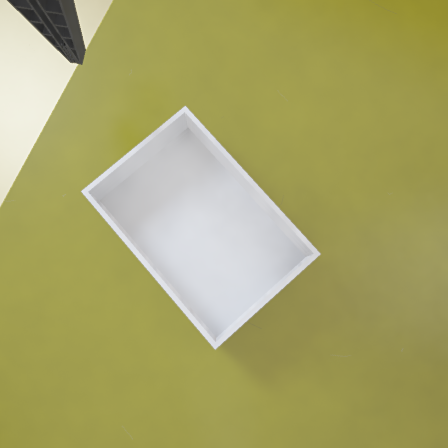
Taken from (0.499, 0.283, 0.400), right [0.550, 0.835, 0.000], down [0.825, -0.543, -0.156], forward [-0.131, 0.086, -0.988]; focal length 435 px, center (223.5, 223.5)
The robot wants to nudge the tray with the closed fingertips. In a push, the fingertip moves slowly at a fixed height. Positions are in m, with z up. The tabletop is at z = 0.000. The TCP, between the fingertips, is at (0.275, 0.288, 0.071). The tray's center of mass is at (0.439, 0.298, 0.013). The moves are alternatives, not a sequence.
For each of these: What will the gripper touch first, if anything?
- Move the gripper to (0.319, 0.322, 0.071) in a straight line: Nothing
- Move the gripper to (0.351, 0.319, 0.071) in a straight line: Nothing
